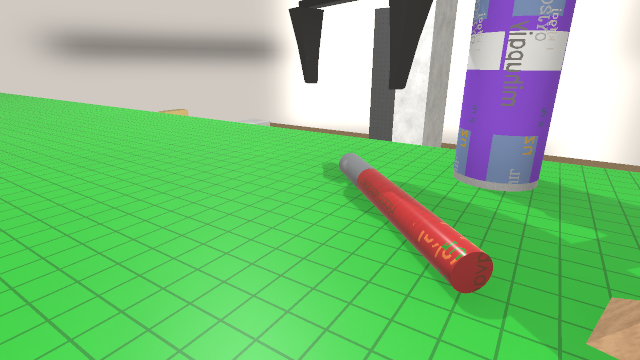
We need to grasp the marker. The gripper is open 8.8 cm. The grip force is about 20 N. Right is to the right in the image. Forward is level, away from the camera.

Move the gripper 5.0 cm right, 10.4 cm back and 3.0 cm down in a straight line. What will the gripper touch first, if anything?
Nothing
